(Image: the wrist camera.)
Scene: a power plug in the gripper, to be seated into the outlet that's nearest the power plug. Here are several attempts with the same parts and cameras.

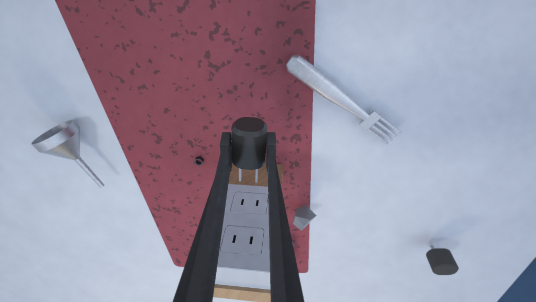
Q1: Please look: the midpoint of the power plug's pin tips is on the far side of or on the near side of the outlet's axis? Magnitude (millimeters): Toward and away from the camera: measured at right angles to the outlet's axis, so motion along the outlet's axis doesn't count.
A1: Near side, 2 mm
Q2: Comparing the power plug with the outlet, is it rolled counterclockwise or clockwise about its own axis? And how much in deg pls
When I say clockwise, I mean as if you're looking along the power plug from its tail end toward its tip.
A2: Counterclockwise, 3 degrees
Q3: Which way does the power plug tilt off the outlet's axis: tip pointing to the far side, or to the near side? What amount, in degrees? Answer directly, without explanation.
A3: Far side, 2 degrees
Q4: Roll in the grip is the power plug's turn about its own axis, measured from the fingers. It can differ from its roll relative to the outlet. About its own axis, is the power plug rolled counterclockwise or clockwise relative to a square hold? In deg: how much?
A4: Clockwise, 3 degrees
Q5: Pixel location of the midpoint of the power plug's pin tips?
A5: (248, 179)
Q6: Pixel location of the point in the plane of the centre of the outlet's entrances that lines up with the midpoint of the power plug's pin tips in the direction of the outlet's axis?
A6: (249, 204)
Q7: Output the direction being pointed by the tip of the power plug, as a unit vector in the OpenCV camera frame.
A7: [-0.05, 0.79, 0.61]

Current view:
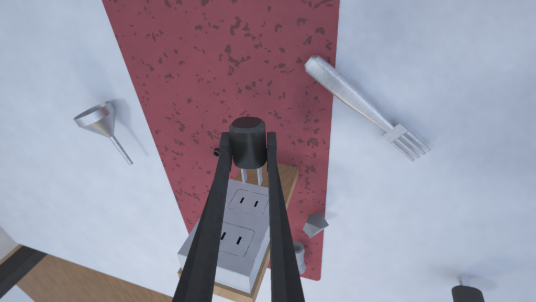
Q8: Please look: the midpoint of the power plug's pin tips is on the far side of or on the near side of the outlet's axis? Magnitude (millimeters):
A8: Near side, 3 mm
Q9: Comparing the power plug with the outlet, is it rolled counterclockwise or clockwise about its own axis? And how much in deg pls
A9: Counterclockwise, 3 degrees
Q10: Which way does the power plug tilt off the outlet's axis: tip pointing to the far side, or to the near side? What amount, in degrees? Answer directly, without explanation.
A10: Near side, 6 degrees
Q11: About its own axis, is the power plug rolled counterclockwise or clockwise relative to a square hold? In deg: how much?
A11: Clockwise, 16 degrees
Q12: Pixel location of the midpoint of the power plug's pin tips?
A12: (252, 182)
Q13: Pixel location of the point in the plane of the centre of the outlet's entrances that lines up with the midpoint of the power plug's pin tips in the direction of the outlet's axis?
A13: (253, 204)
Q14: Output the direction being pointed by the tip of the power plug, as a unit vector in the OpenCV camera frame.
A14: [0.06, 0.86, 0.51]

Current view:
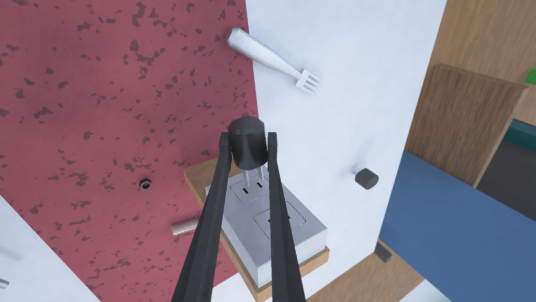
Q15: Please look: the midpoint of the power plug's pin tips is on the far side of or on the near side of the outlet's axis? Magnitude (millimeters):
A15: Far side, 1 mm
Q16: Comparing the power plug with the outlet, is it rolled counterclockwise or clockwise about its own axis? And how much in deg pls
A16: 0 degrees
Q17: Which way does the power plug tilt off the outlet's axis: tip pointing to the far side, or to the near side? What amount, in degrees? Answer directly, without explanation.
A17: Near side, 3 degrees
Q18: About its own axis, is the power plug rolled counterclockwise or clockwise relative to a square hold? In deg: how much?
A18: Counterclockwise, 31 degrees
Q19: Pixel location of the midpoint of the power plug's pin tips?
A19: (254, 181)
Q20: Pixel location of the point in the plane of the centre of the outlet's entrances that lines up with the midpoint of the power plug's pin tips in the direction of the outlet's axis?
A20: (254, 187)
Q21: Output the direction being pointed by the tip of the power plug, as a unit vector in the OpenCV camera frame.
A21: [0.10, 0.85, 0.52]

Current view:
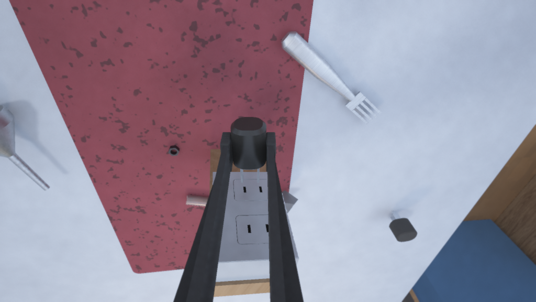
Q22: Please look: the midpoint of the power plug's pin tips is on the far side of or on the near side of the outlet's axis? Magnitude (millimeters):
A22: Far side, 3 mm
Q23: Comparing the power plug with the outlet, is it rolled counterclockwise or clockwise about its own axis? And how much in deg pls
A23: Clockwise, 8 degrees
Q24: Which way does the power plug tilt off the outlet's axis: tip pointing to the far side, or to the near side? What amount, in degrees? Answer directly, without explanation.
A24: 0 degrees
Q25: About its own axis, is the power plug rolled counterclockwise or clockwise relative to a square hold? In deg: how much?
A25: 0 degrees
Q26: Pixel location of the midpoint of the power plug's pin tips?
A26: (250, 180)
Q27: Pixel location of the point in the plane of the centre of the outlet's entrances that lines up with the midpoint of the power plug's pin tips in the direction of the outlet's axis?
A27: (249, 186)
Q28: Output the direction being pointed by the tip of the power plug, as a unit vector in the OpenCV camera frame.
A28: [0.00, 0.81, 0.58]

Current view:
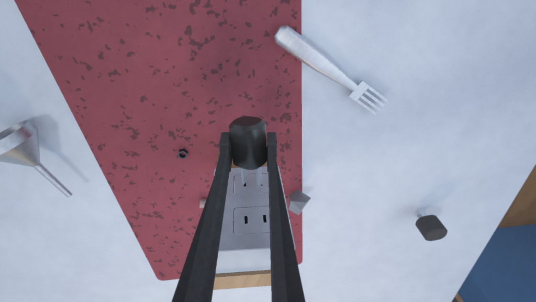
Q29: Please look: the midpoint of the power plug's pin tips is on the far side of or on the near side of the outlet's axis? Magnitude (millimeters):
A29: Near side, 5 mm
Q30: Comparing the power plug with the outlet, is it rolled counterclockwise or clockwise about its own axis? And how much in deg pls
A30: Clockwise, 31 degrees
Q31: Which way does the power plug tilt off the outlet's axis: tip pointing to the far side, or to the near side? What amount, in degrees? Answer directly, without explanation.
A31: Near side, 8 degrees
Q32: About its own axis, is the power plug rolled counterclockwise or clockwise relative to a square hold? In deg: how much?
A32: Clockwise, 27 degrees
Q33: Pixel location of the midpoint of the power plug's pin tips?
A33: (252, 184)
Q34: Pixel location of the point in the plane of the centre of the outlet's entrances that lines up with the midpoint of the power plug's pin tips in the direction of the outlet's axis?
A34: (252, 187)
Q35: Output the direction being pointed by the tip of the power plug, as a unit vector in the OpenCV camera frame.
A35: [0.06, 0.90, 0.44]

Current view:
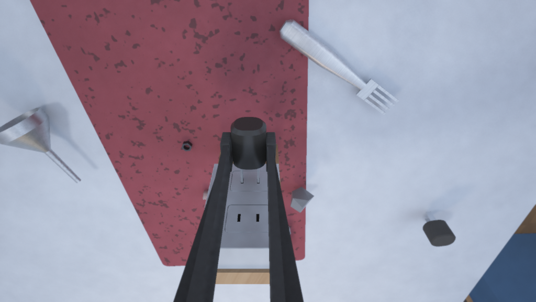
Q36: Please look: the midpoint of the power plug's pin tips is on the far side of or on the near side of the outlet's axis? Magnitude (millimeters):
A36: 0 mm
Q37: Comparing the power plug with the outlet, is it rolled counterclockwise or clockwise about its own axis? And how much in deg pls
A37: 0 degrees
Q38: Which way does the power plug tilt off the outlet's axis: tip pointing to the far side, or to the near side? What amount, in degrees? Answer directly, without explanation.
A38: 0 degrees
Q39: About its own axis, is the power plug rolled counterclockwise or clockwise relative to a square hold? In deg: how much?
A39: 0 degrees
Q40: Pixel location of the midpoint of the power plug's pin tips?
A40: (250, 180)
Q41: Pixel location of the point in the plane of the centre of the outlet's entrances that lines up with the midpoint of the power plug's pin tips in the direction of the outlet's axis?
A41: (250, 180)
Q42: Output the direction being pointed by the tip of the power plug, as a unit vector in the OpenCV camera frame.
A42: [0.00, 0.81, 0.58]
